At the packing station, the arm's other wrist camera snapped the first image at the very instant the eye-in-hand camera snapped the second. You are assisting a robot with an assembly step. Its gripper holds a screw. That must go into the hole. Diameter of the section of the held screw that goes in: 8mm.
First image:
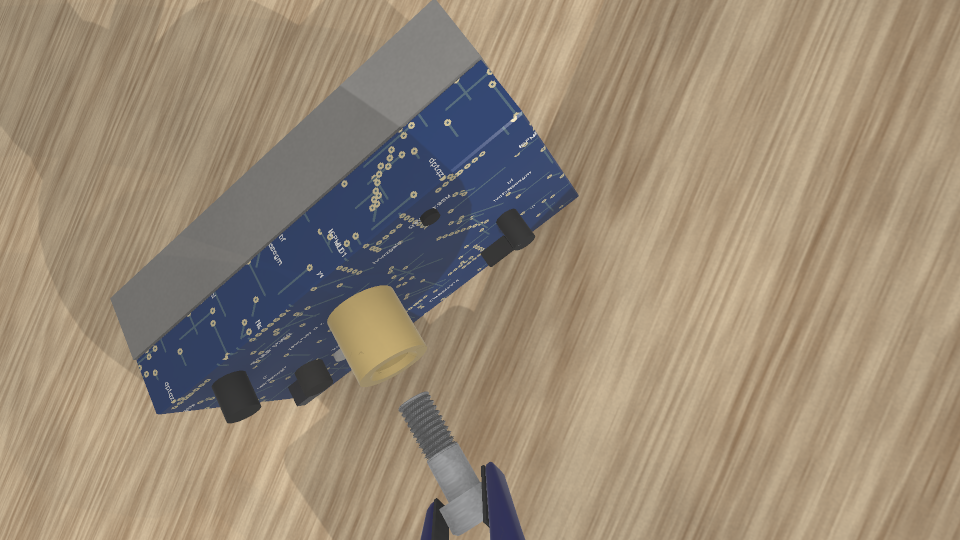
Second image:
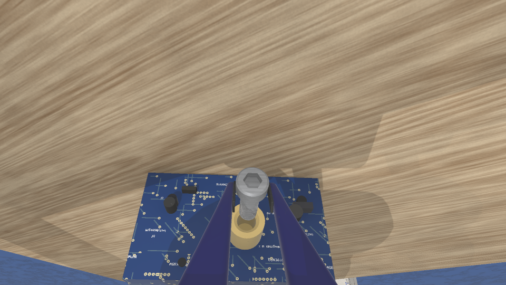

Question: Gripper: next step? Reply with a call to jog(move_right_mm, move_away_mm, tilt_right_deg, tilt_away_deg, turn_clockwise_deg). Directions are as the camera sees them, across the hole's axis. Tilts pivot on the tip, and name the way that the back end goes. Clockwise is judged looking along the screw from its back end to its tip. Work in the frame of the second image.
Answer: jog(0.0, 0.0, 0, 0, 0)
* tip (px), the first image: (413, 400)
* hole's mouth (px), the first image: (394, 366)
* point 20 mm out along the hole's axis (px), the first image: (437, 444)
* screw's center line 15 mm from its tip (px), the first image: (447, 461)
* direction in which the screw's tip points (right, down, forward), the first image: [-0.52, -0.79, 0.33]
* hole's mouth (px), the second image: (246, 220)
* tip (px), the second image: (247, 212)
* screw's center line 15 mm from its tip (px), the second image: (250, 197)
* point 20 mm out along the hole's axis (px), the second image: (249, 201)
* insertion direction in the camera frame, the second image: [-0.05, 0.61, 0.79]
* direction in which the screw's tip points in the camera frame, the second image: [-0.06, 0.61, 0.79]
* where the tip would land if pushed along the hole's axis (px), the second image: (246, 220)
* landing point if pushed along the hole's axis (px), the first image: (394, 366)
